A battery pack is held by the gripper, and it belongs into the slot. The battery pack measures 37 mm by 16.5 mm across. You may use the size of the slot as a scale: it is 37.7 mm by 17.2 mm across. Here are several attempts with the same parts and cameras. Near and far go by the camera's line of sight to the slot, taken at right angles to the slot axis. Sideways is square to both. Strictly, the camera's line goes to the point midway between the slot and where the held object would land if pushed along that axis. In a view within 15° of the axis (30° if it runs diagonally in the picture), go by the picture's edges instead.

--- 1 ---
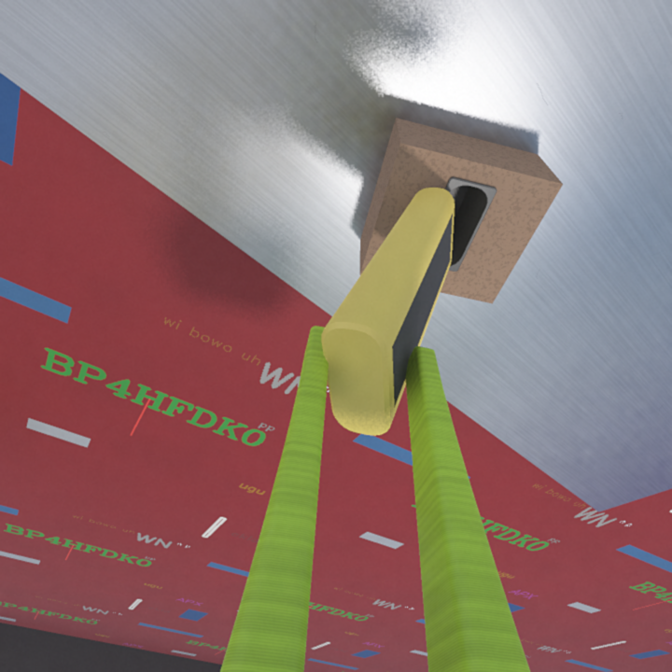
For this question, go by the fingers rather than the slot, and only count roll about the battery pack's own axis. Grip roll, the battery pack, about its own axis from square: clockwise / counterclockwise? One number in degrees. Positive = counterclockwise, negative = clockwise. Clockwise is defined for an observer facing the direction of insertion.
+20
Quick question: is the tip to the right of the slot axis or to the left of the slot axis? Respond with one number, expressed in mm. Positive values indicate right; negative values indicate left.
-8.5
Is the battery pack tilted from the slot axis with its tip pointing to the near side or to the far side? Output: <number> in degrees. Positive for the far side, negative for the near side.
+11
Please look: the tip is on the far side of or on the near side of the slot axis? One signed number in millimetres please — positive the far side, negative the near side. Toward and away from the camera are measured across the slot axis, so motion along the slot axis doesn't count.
-4.0
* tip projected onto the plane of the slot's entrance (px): [431, 227]

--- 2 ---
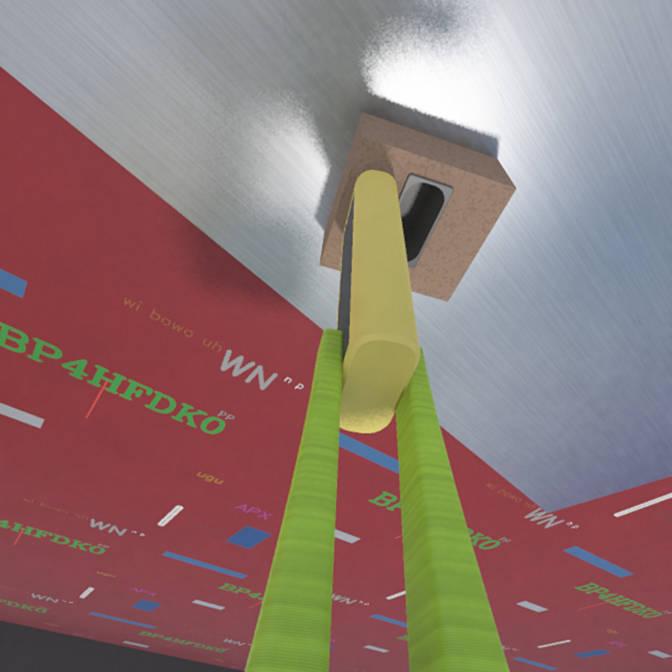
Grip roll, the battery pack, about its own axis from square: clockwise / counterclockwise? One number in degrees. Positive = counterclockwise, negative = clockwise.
+1
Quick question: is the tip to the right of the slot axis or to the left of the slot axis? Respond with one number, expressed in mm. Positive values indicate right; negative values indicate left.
-17.8
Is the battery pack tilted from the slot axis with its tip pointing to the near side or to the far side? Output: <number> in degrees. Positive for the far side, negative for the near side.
0
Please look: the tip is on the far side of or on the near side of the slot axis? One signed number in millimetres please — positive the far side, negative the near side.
-9.6
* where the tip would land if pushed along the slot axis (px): [368, 210]

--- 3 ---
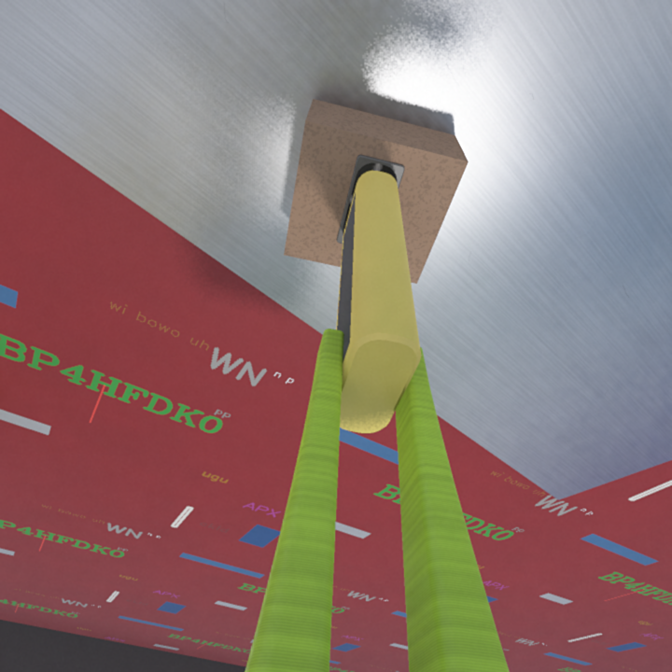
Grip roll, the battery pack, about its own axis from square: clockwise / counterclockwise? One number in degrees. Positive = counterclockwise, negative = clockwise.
0
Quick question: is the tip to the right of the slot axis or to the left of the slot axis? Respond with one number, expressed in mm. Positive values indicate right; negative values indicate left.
+0.1
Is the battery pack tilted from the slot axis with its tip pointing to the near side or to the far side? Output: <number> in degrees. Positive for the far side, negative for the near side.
0
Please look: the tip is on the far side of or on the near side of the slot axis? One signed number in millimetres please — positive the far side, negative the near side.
-0.3
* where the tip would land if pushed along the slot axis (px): [368, 206]

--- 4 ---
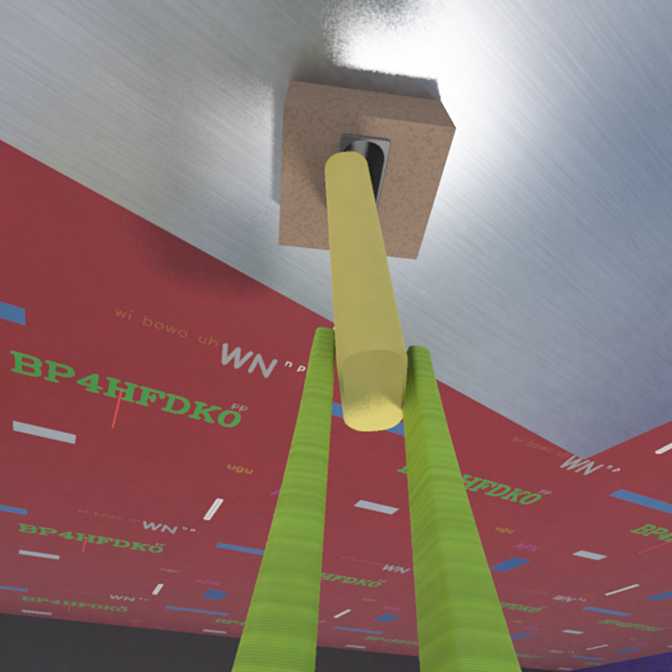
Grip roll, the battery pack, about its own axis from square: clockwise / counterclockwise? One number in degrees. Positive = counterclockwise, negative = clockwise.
+17
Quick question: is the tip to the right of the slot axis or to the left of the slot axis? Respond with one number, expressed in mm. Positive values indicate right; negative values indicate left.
-4.5
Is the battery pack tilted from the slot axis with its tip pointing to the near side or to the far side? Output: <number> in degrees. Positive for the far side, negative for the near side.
-3
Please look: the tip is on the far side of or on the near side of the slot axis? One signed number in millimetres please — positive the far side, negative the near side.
-0.7
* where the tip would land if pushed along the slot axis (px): [347, 186]

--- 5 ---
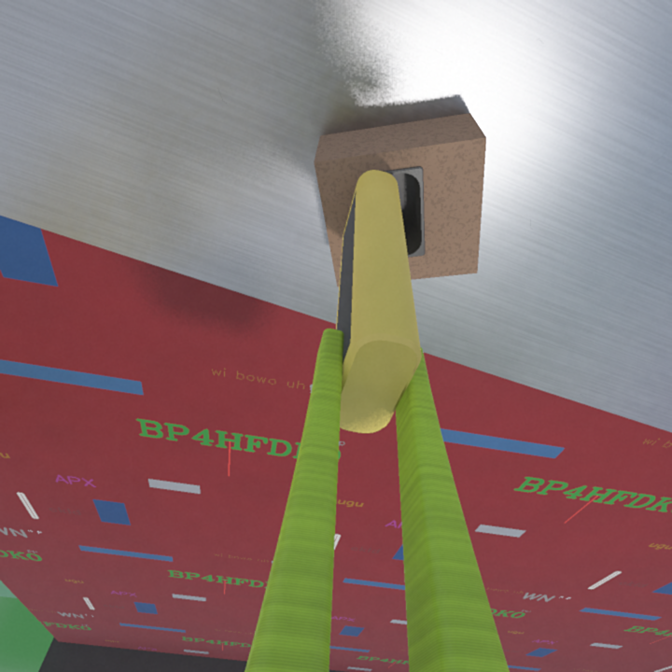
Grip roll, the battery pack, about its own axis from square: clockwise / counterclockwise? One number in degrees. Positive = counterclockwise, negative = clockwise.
-1
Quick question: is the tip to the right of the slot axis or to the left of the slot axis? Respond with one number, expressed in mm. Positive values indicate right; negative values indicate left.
-13.0
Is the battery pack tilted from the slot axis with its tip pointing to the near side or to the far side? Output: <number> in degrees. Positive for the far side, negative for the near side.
0
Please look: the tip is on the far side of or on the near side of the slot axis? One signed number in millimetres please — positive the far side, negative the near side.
-4.8
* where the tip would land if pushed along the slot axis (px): [368, 210]

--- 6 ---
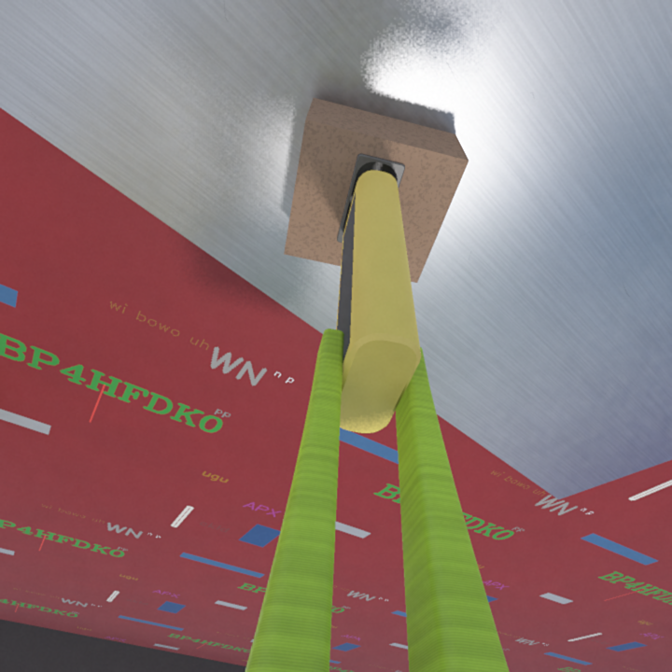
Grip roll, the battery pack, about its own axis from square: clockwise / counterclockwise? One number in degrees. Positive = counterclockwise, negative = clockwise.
0
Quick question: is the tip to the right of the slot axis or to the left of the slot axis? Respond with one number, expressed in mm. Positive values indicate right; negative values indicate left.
0.0
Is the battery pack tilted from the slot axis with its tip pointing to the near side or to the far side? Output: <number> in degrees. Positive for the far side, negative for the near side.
0
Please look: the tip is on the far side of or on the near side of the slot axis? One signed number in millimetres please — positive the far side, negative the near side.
0.0
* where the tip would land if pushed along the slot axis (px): [368, 206]

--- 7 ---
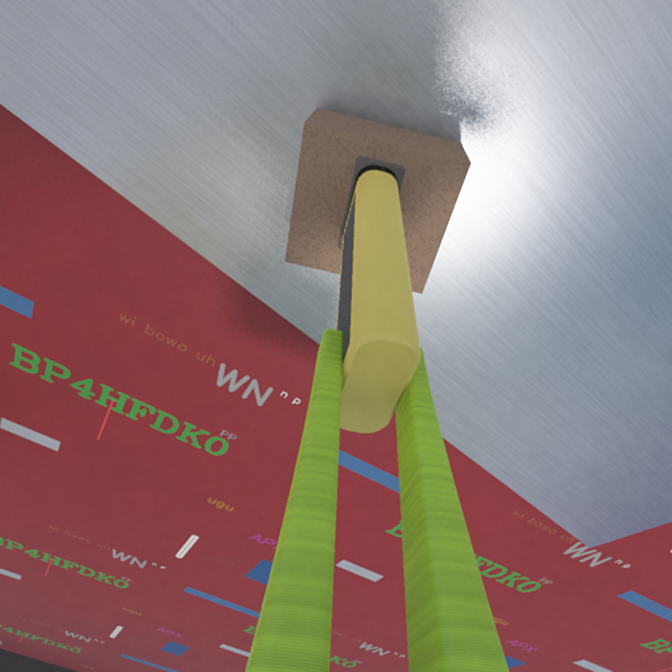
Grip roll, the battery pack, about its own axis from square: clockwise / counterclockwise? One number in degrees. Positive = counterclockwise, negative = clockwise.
0
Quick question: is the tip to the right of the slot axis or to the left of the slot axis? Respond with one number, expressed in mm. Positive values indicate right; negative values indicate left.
0.0
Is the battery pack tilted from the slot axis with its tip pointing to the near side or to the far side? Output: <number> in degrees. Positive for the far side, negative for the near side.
-5
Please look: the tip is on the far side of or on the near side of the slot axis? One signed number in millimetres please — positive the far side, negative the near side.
+0.3
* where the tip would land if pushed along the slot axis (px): [369, 212]

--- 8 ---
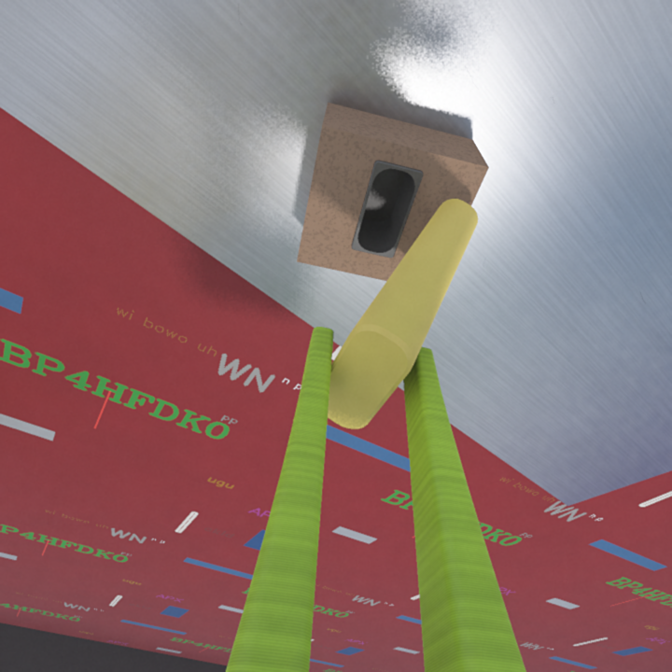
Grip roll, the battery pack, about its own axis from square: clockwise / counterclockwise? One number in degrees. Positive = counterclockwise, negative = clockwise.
-10
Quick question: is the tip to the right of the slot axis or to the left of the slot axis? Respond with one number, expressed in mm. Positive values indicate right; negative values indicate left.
+21.0
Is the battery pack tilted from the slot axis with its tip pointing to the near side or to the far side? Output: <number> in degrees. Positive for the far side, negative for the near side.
+12
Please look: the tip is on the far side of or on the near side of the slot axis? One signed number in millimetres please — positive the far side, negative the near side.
+14.2
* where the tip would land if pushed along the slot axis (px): [440, 232]
